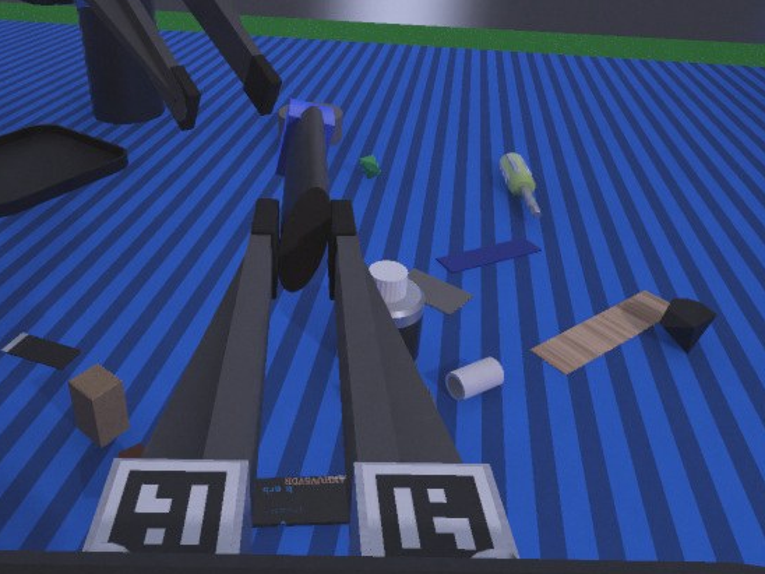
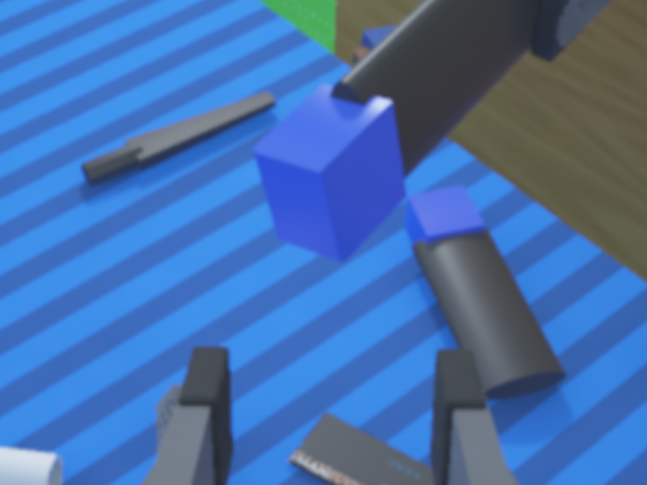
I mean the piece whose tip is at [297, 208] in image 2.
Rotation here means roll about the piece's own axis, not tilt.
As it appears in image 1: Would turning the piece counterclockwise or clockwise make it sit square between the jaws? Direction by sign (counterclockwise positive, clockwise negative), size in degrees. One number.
13
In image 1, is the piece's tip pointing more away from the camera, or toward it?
Away
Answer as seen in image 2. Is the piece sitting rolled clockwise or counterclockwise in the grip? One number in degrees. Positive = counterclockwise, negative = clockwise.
13
